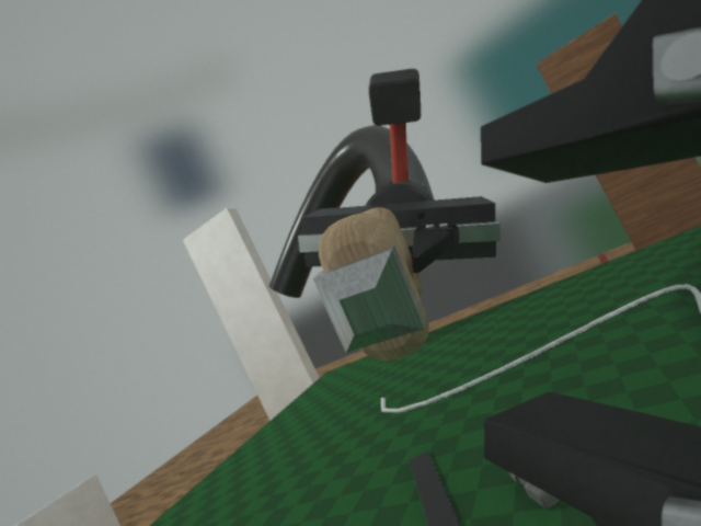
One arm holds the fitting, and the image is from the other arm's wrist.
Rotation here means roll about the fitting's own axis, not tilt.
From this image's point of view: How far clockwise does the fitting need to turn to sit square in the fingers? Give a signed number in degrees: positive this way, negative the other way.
18

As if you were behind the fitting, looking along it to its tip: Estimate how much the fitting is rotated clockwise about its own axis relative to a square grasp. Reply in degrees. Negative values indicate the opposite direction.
18

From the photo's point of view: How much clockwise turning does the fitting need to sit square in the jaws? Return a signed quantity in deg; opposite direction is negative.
18
